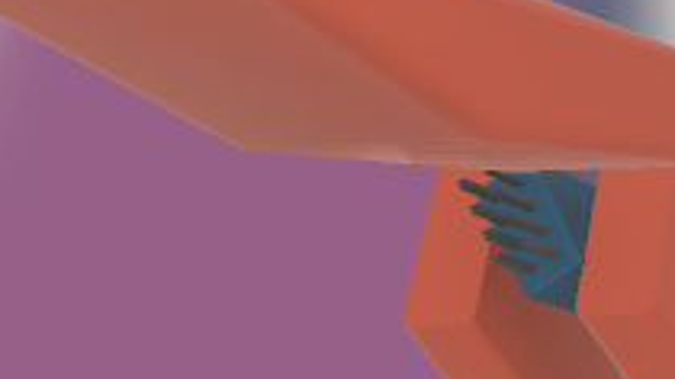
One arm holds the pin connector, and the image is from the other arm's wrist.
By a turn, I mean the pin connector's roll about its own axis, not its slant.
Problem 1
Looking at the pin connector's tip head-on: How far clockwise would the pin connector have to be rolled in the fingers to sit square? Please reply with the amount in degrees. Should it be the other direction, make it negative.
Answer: +27.3
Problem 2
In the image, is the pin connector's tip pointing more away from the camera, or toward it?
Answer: toward
